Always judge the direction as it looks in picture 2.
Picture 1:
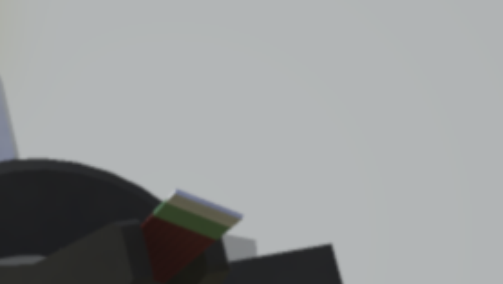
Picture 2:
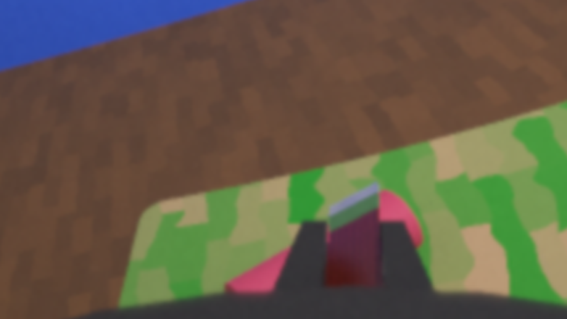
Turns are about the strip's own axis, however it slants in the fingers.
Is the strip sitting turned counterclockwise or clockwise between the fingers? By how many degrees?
counterclockwise, 31°
